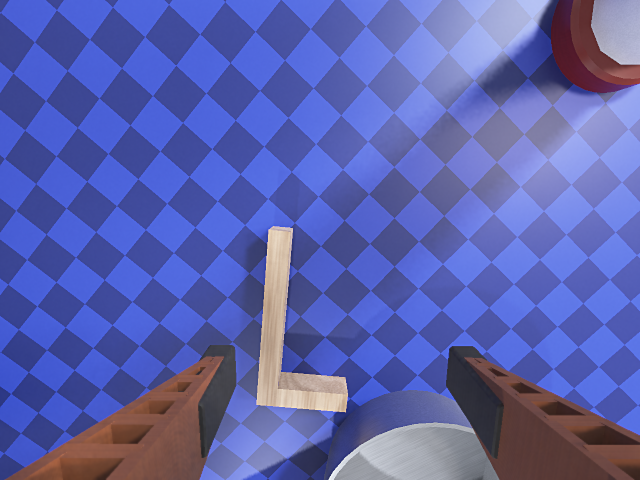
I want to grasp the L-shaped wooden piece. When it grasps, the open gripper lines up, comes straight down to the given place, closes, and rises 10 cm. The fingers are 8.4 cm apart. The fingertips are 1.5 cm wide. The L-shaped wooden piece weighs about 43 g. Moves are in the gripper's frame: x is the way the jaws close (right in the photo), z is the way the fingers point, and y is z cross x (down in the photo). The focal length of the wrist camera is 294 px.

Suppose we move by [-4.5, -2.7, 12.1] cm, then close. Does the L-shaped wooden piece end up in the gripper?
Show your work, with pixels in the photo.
Open fingertips: [220, 243] and [327, 244]
Their height above the table: 0.8 cm
Way in: clear.
The fingers overlap it by 1.5 cm from their tips.
Width at the pads: 1.6 cm
Once gripped, the pads press on it head-on.
Weight: about 43 g
Center of mass: [285, 338], 7.9 cm horizontally from the middle of where it's gripped
The pads can hold that.
Answer: Yes

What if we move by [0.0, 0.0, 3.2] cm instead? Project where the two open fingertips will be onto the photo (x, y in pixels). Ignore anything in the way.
[253, 328] and [419, 329]

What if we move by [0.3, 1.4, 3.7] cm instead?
[263, 349] and [421, 350]

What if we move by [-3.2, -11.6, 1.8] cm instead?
[154, 67] and [369, 69]

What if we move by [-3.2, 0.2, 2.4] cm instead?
[182, 340] and [358, 340]
